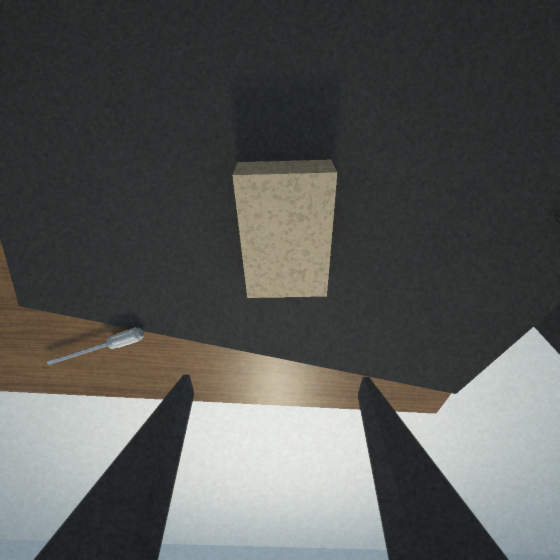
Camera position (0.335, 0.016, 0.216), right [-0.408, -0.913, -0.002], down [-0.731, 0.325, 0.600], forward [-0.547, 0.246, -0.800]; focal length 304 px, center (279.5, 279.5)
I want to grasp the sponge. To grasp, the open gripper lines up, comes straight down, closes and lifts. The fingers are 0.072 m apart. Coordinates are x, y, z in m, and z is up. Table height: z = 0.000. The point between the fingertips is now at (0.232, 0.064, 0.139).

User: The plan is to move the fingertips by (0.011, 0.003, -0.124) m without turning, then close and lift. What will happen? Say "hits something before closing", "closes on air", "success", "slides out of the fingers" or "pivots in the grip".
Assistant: hits something before closing

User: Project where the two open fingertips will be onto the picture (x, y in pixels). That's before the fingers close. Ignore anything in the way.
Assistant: (219, 230) and (316, 231)

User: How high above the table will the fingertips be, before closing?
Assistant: 0.015 m
